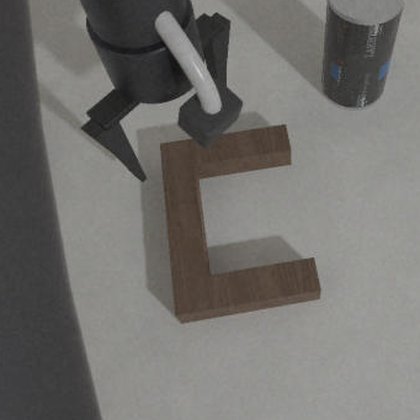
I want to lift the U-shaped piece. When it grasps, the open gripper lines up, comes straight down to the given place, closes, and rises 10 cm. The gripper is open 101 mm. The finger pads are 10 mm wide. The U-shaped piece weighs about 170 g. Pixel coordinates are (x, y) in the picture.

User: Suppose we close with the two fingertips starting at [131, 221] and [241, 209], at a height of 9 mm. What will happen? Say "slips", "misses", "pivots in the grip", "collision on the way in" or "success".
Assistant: success
